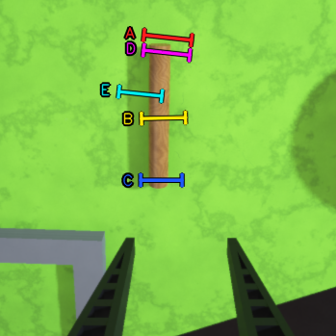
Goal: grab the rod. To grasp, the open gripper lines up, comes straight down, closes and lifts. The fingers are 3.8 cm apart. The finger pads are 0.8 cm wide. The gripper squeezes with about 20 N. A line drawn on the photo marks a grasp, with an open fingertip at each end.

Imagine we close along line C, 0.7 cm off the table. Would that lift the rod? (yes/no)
yes
